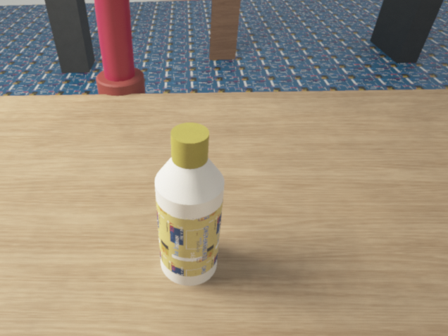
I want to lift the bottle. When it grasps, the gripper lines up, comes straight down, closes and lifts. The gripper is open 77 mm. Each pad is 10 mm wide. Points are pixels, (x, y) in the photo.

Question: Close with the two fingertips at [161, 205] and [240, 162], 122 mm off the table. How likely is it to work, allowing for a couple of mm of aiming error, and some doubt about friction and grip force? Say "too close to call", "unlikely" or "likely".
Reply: unlikely
